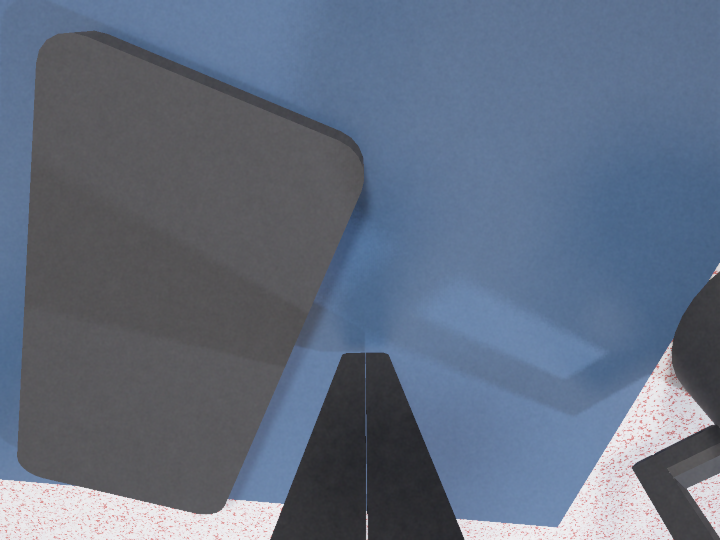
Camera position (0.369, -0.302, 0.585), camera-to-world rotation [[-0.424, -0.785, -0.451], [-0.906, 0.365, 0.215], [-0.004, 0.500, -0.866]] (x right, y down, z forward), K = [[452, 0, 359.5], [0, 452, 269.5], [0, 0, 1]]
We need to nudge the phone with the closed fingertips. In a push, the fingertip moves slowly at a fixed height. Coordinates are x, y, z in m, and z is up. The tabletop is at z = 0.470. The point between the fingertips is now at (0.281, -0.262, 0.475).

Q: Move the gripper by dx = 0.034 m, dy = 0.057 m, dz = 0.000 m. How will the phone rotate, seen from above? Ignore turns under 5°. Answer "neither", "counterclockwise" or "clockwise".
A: neither

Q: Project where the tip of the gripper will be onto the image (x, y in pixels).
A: (150, 343)

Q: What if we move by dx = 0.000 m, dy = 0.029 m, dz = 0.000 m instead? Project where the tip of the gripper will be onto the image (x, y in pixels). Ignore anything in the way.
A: (286, 388)

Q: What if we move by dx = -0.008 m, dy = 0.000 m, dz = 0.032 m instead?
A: (379, 465)

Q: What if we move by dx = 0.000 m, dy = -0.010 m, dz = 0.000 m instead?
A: (395, 350)
